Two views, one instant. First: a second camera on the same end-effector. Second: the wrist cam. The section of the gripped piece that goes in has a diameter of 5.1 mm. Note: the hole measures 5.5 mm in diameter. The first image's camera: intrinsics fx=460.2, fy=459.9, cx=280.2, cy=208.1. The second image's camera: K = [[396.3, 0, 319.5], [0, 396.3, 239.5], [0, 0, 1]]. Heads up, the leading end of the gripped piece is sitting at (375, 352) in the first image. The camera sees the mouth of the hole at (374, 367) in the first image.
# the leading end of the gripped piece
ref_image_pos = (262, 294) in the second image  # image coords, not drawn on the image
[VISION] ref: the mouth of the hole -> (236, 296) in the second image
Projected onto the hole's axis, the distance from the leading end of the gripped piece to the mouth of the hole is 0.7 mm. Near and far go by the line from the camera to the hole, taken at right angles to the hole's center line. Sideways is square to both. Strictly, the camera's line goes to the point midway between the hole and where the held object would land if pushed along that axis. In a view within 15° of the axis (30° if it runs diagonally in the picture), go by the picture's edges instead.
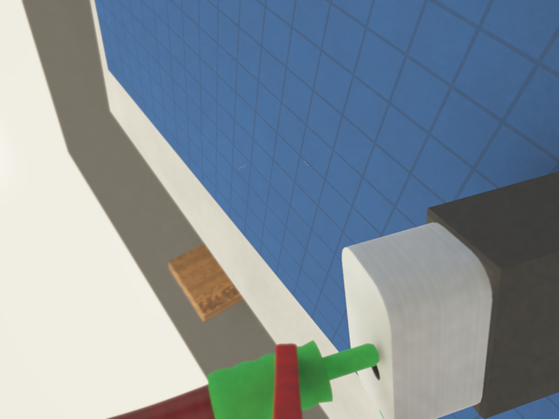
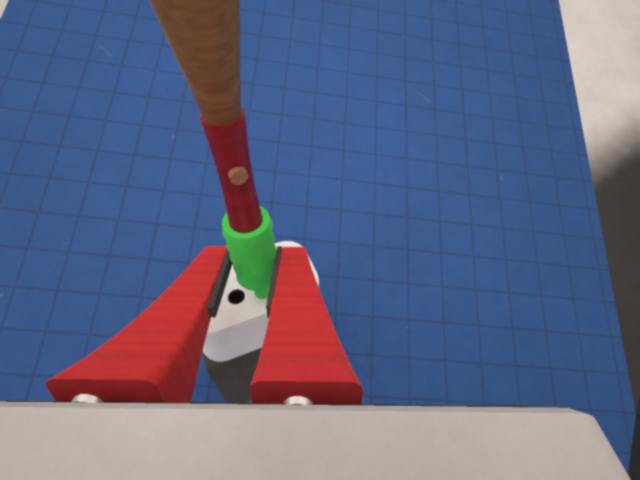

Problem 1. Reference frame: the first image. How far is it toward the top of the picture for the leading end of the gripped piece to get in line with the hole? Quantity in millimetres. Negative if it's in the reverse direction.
-3
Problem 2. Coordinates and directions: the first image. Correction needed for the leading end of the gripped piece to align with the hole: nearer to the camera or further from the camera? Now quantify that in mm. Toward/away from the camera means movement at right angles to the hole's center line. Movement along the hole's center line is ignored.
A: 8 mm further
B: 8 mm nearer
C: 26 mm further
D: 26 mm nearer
A
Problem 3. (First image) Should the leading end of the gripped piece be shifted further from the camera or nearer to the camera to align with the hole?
further
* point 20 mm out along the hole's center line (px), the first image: (296, 393)
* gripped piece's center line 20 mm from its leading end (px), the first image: (291, 379)
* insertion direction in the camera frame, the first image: [0.96, -0.25, 0.15]
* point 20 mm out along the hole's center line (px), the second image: (224, 262)
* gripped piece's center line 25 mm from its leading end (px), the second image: (252, 249)
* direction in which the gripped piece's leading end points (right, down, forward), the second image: [0.00, 0.63, 0.78]
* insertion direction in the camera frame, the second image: [0.01, 0.63, 0.78]
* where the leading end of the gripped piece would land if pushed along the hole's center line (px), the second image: (262, 295)
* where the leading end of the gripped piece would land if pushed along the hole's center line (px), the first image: (378, 352)
